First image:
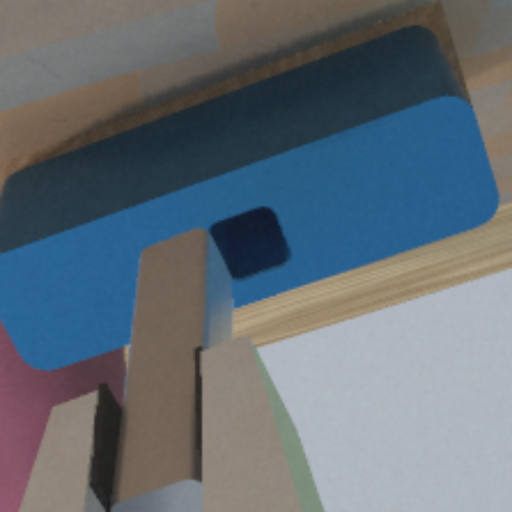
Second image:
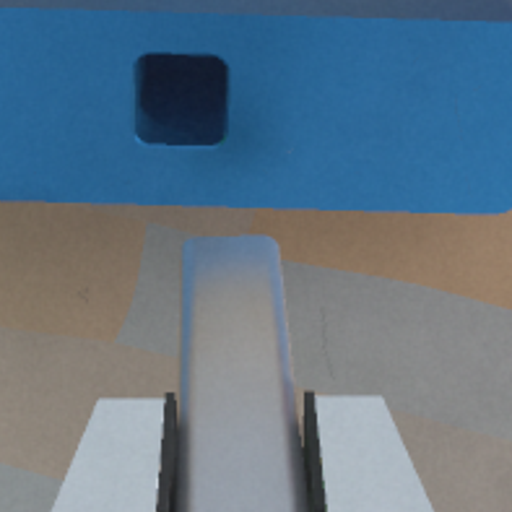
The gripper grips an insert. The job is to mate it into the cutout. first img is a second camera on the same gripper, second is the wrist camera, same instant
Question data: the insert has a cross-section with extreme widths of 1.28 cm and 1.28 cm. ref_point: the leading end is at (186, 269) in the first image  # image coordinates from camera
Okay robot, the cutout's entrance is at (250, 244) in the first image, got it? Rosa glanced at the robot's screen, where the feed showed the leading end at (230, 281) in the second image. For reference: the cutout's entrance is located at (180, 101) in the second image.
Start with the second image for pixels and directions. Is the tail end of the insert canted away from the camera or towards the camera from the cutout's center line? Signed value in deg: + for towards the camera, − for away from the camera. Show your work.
Leading end at (230, 281)
30 mm back along its center line: (235, 399)
If it were straight, that would be at (230, 392)
The difference has a component of 6.8 px away from the camera
At about 7.77 px/mm, that's 6.8 / 7.77 = 0.9 mm
Its tail end leans asin(0.9 / 30) = 2° that way, so its leading end points towards the camera
Answer: -2

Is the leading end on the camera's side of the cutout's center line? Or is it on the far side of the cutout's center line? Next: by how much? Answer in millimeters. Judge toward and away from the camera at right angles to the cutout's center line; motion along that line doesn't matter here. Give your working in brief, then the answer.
The second image: leading end at (230, 281), cutout at (180, 101)
The first image: leading end at (186, 269), cutout at (250, 244)
Let g be the gap along the axis, d the offset away from the second image's camera, and s the offset to the right in the second image
s ≈ 7.8 mm
In the second image it looks 21.9 mm out along the axis: 0.31 g + 0.95 d - 0.06 s = 21.9
In the first image it looks 3.1 mm out along the axis: 0.48 g - 0.85 d + 0.21 s = 3.1
Solving: g = 28.4 mm, d = 14.3 mm
Answer: far side, 14.3 mm

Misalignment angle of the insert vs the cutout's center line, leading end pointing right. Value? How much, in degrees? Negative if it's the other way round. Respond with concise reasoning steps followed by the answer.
Leading end at (230, 281)
30 mm back along its center line: (235, 399)
If it were straight, that would be at (230, 392)
The difference has a component of 5.8 px right
At about 8.88 px/mm, that's 5.8 / 8.88 = 0.7 mm
Its tail end leans asin(0.7 / 30) = 1° that way, so its leading end points left
Answer: -1
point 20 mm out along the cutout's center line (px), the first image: (255, 298)
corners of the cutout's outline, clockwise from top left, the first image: (205, 227), (271, 204), (293, 261), (229, 282)
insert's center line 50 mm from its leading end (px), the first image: (177, 450)
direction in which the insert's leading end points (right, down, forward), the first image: [0.03, -0.50, 0.86]
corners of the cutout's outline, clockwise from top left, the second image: (134, 54), (228, 57), (225, 147), (134, 144)
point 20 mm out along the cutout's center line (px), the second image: (175, 149)
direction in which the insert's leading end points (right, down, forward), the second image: [-0.01, -0.55, 0.84]
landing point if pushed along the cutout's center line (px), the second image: (230, 200)
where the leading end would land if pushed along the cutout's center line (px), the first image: (185, 193)
